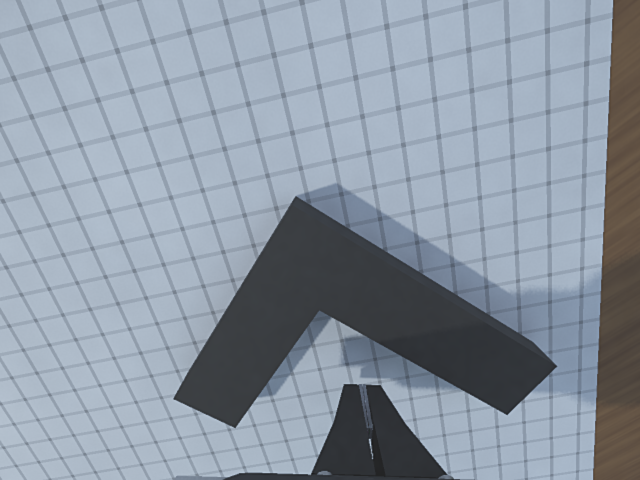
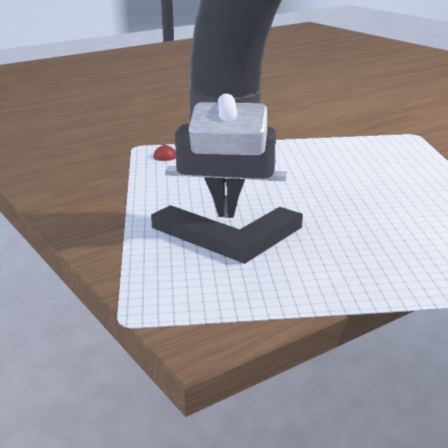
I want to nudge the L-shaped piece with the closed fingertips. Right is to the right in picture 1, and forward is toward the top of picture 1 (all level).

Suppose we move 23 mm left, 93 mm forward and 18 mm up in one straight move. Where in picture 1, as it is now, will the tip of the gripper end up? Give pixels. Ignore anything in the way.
[301, 177]

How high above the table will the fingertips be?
26 mm

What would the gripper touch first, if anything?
The L-shaped piece
